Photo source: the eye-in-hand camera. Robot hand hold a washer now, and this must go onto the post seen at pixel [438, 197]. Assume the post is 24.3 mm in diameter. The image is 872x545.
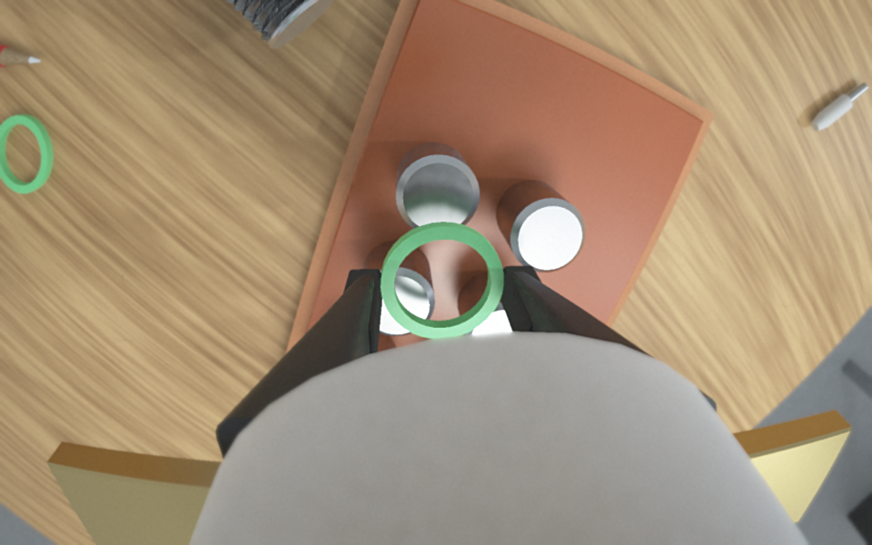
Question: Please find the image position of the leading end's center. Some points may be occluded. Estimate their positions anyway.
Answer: [441, 279]

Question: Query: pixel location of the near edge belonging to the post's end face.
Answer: [430, 163]

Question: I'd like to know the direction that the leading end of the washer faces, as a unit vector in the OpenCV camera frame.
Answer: [-0.07, -0.40, 0.92]

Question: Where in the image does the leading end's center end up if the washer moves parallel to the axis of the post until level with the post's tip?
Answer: [438, 266]

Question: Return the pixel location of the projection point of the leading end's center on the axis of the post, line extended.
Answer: [441, 206]

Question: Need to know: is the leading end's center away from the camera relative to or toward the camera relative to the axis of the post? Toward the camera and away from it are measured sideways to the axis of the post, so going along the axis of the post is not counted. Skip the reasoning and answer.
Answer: Away

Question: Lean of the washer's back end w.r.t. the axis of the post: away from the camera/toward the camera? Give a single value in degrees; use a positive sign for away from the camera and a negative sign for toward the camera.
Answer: 0.7

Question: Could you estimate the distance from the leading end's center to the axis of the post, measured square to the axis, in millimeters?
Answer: 21.1
